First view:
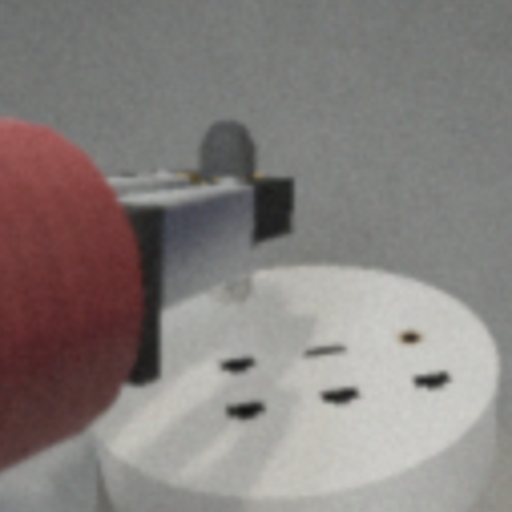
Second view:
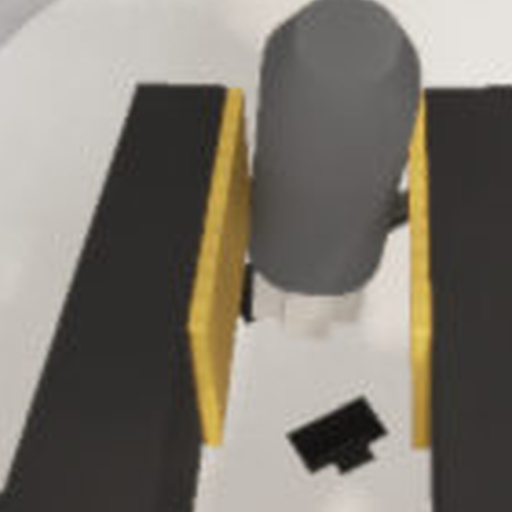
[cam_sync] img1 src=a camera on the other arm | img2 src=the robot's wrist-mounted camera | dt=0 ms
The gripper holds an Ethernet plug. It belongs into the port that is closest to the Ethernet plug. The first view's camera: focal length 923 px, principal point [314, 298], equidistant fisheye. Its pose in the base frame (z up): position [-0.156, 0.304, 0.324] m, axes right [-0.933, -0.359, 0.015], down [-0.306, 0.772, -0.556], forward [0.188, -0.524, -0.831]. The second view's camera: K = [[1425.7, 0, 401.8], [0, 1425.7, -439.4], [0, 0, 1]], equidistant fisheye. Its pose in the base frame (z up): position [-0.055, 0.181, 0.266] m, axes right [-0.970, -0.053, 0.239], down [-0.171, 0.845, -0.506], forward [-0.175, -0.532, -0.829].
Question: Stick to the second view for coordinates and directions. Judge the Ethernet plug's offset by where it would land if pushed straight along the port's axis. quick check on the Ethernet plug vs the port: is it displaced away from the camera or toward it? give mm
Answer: away from the camera, 3.0 mm
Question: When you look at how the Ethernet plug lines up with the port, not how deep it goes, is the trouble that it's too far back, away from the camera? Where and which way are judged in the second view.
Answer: Yes
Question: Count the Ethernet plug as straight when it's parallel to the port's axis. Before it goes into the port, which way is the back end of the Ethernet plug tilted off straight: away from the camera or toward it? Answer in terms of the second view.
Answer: The back end is tilted 2° toward the camera.
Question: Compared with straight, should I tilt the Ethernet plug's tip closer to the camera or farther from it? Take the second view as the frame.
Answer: Closer to the camera.
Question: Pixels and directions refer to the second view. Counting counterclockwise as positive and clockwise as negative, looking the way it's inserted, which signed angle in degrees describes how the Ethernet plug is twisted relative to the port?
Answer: -31°
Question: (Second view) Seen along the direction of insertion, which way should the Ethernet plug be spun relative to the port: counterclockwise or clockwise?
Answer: It should be spun counterclockwise.
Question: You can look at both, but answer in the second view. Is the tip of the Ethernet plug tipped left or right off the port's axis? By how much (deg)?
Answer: left, 7 degrees
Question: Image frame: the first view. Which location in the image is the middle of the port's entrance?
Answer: [245, 409]
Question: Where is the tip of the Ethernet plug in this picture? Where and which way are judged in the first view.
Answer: [229, 294]
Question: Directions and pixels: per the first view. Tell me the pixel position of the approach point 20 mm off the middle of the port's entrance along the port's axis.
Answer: [238, 354]
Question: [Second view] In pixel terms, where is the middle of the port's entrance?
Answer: [337, 434]
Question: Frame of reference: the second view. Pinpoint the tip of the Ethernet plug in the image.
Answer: [305, 295]
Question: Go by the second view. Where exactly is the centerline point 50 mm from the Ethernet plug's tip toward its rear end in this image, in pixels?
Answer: [345, 48]
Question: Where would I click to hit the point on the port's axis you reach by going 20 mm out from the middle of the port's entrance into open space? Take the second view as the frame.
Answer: [330, 378]
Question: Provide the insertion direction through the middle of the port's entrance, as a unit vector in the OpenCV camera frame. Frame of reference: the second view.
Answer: [0.00, 0.83, 0.56]
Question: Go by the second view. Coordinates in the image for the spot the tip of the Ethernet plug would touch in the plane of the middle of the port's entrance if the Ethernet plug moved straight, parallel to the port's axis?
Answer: [322, 415]
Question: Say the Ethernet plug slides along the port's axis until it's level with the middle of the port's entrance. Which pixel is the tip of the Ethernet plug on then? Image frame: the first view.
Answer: [243, 403]
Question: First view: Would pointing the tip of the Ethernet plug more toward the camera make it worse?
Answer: No
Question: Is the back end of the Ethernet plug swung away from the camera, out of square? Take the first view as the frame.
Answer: No
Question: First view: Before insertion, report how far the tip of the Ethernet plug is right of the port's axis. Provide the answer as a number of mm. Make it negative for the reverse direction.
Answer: -0.4
